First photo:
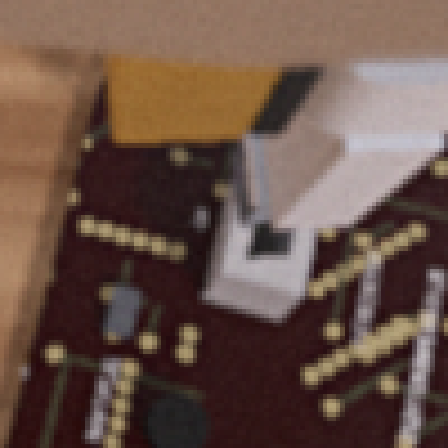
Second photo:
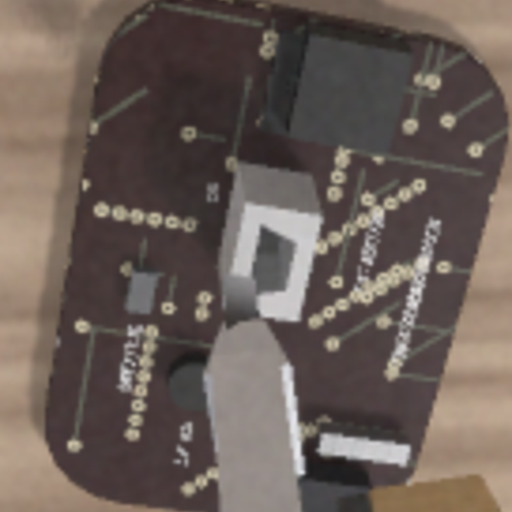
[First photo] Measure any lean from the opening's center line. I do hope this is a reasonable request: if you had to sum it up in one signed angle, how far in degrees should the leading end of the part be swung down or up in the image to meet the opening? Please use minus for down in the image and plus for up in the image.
-4°
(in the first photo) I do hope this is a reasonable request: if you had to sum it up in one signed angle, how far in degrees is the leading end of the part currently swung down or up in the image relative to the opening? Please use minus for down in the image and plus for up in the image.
+4°
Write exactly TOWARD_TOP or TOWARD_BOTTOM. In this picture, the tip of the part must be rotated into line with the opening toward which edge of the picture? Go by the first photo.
TOWARD_BOTTOM
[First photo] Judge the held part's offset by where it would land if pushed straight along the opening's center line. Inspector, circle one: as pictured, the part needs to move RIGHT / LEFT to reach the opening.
Right
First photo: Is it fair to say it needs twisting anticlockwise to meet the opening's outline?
No
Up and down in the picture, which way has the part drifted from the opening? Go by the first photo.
Up
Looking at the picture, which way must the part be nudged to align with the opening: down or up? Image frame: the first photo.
Down
